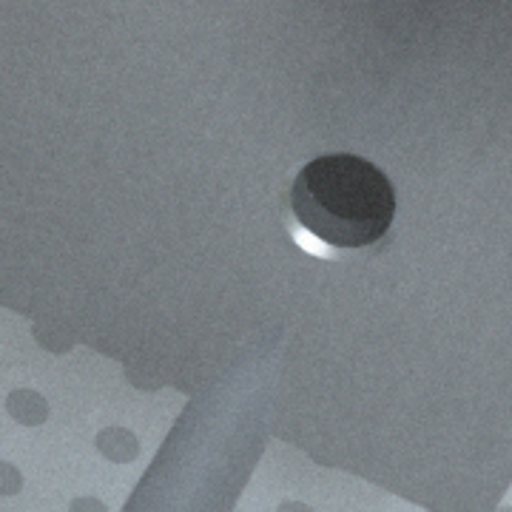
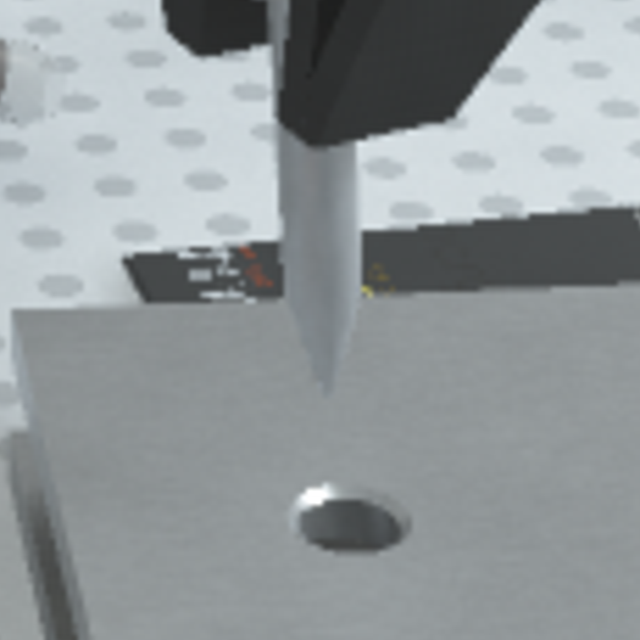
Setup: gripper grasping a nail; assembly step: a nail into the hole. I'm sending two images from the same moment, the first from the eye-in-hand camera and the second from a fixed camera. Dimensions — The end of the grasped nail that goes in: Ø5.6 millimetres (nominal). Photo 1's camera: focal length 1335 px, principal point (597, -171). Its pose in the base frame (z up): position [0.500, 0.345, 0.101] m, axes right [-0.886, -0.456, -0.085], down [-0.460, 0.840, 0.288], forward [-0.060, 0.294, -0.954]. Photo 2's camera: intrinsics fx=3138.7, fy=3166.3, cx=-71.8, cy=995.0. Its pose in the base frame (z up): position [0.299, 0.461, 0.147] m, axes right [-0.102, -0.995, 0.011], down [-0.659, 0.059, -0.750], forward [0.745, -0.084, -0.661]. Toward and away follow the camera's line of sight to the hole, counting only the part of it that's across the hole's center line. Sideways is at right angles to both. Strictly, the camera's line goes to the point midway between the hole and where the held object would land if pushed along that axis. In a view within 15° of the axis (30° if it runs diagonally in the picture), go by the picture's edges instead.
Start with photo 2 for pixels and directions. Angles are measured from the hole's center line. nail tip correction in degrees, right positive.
-8.0
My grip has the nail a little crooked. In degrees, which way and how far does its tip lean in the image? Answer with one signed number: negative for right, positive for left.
-8.0°
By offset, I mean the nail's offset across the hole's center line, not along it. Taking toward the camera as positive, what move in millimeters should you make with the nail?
-0.8 mm
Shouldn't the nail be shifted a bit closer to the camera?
No
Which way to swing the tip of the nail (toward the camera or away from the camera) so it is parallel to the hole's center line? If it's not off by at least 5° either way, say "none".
none
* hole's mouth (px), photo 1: (340, 207)
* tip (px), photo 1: (281, 327)
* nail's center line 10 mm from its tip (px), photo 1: (214, 444)
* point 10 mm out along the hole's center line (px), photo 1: (300, 289)
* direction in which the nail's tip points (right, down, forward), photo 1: [0.19, -0.37, 0.91]
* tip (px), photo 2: (328, 395)
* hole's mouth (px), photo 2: (349, 519)
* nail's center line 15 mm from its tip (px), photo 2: (319, 206)
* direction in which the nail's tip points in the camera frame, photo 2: [0.12, 0.77, 0.63]
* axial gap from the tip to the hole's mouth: 10.8 mm
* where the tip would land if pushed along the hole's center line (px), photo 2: (314, 521)
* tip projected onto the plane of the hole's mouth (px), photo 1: (326, 234)
